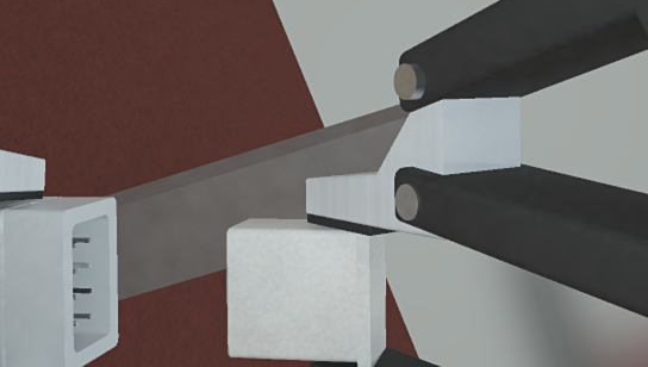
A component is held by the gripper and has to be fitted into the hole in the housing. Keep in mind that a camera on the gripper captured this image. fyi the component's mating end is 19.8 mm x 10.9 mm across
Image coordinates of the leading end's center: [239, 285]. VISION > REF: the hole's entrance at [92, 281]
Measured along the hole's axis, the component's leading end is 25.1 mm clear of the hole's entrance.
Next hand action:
It's lined up and straight, so push it straight in.
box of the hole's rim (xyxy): [71, 213, 110, 354]
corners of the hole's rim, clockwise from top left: [71, 225], [108, 213], [110, 333], [73, 354]
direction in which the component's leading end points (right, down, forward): [-0.99, 0.01, 0.17]
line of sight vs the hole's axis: 61 degrees
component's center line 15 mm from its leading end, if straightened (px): [331, 288]
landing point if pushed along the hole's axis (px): [92, 281]
